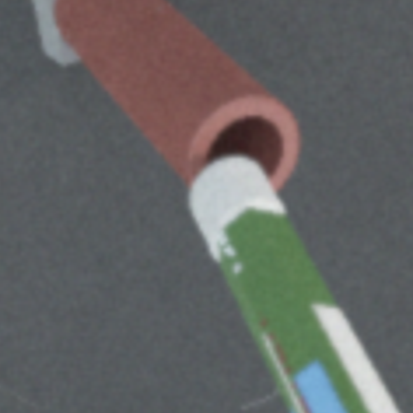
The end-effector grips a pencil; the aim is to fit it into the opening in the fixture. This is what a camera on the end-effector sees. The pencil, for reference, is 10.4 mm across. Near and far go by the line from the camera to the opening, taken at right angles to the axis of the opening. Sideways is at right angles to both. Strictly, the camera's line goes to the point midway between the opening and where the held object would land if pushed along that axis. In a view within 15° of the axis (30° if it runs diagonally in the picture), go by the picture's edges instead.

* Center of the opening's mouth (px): (244, 156)
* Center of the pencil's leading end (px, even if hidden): (225, 189)
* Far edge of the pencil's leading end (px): (243, 207)
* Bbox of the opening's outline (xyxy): [205, 115, 283, 195]
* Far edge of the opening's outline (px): (268, 181)
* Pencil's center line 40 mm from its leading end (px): (315, 362)
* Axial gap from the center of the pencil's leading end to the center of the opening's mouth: 3 mm
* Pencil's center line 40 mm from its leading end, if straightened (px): (351, 327)
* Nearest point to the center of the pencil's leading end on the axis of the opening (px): (254, 165)
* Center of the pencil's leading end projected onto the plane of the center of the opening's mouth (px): (216, 179)

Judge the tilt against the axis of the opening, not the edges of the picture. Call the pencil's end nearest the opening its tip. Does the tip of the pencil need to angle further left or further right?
Further left

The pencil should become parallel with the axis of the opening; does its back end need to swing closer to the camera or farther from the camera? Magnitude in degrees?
Closer, 1 deg
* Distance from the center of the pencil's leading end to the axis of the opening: 5 mm
